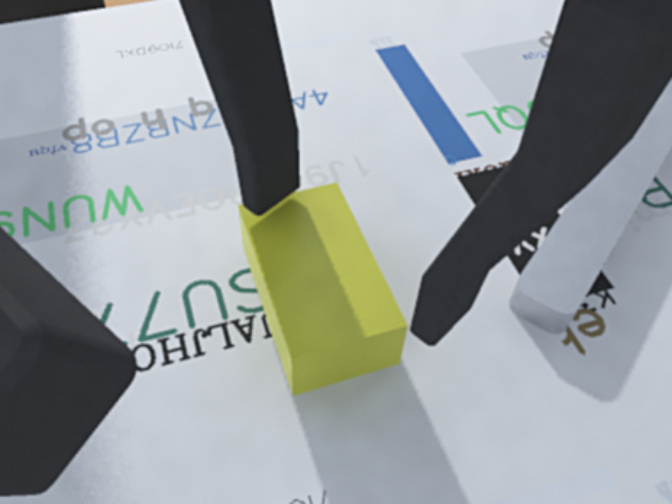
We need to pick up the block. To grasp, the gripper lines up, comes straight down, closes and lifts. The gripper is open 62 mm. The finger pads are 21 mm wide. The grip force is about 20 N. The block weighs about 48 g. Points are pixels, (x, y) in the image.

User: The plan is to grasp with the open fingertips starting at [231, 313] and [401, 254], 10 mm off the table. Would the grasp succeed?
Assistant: Yes.
